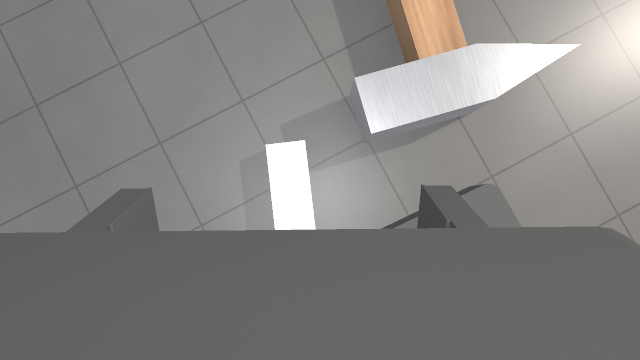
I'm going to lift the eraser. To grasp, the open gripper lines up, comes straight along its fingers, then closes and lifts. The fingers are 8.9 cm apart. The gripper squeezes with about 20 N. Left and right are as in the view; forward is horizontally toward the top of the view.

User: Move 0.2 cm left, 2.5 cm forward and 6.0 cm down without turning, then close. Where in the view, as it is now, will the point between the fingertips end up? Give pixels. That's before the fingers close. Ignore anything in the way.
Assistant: [294, 159]

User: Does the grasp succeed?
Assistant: Yes

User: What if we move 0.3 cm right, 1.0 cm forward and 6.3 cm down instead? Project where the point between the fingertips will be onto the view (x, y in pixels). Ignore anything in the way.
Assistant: [302, 188]

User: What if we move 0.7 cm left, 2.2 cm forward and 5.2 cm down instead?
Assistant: [281, 163]

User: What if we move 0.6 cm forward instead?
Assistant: [288, 191]

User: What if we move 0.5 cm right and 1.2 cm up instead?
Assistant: [300, 210]

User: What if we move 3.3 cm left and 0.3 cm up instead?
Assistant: [185, 210]

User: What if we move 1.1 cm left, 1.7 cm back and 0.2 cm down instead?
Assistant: [254, 260]

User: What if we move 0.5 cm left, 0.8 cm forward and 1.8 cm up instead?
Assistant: [267, 184]
